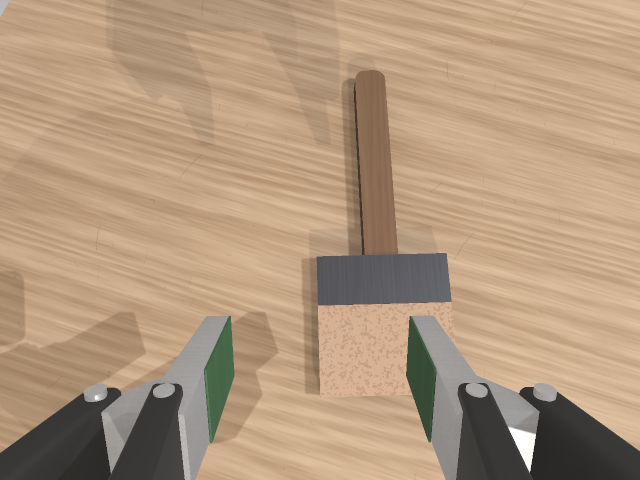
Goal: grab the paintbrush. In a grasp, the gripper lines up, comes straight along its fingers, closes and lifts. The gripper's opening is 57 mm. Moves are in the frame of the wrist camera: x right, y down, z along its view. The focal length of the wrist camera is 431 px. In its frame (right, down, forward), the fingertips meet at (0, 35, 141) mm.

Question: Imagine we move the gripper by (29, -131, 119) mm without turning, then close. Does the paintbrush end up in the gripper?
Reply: Yes

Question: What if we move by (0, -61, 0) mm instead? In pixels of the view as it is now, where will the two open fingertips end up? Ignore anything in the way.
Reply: (232, 158) and (407, 158)

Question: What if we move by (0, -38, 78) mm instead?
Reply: (264, 233) and (376, 233)
